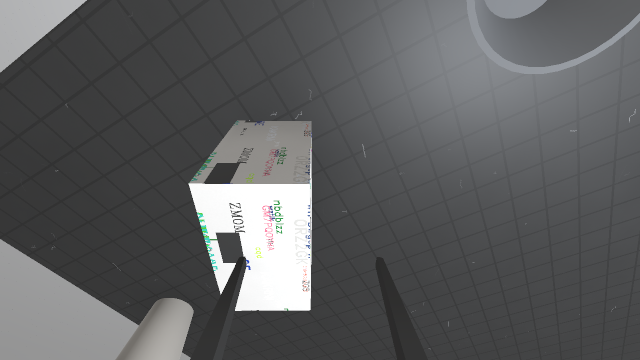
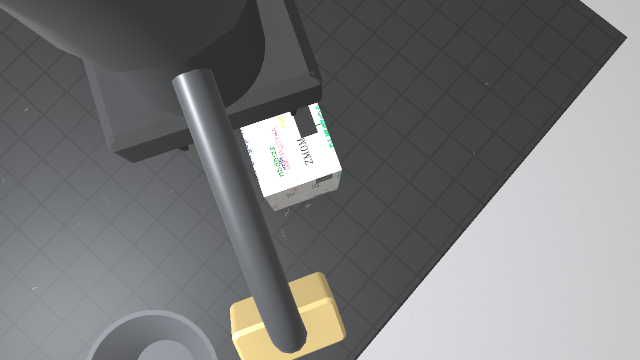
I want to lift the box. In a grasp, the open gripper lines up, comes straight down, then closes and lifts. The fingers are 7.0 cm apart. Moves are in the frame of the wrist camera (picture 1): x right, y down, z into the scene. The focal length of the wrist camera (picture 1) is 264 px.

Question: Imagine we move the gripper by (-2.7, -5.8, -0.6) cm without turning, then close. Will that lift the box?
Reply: No

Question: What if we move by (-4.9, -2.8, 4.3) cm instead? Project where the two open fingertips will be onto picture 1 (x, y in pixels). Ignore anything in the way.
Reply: (193, 201) and (294, 202)

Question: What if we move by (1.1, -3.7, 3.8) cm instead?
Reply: (277, 189) and (380, 190)
